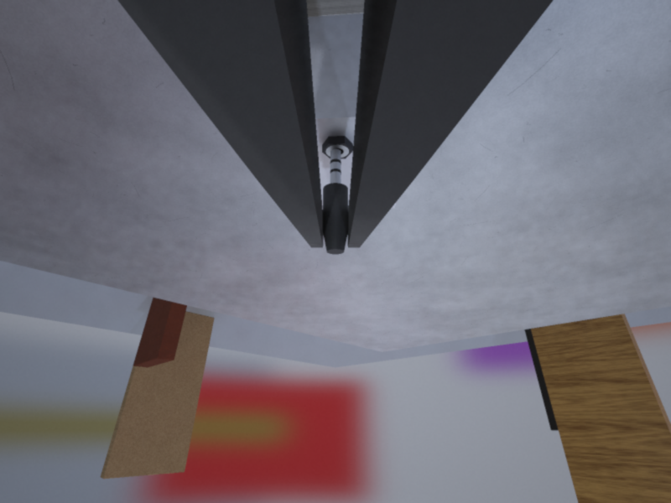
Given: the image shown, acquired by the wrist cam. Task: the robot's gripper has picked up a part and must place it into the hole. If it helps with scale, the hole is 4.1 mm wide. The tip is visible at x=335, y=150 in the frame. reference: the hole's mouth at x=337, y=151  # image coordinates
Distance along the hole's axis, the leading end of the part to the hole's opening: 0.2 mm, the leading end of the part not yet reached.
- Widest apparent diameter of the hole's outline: 13 px
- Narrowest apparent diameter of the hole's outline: 7 px
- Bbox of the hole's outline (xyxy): [331, 147, 343, 155]
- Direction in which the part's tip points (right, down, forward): [0.00, -0.95, 0.30]
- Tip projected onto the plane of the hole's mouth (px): x=335, y=150
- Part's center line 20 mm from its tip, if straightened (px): x=335, y=207
